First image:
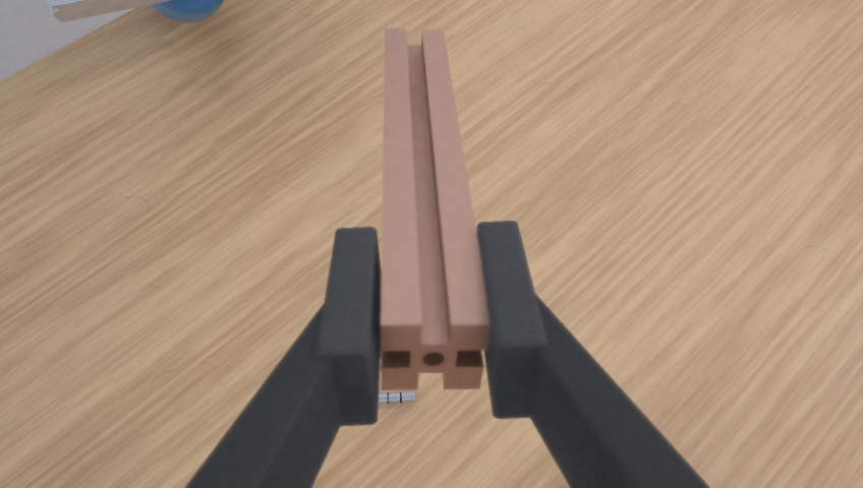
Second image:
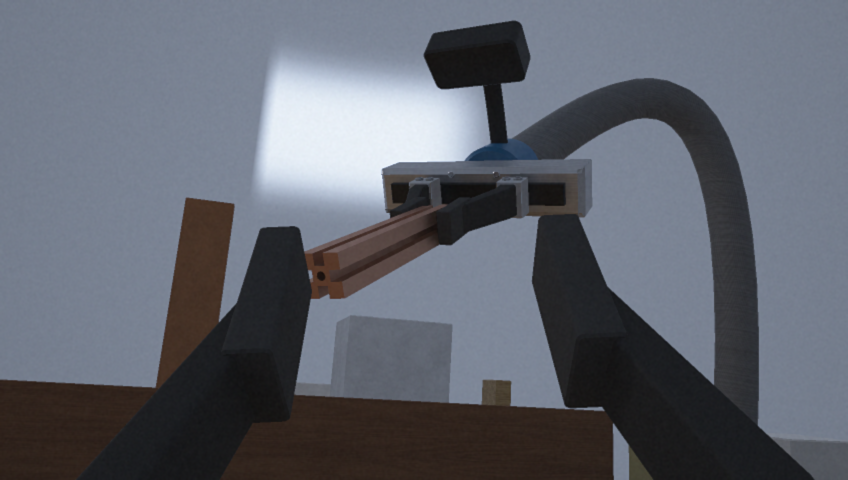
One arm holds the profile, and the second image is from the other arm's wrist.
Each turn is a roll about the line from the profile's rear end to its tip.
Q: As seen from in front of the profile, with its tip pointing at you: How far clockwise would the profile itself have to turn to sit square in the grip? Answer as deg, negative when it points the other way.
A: 5
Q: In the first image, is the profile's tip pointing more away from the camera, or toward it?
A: Away
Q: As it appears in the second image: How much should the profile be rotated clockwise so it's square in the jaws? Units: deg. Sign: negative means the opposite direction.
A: 5
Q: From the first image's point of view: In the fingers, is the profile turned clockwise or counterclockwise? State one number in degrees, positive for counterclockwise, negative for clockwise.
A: -5
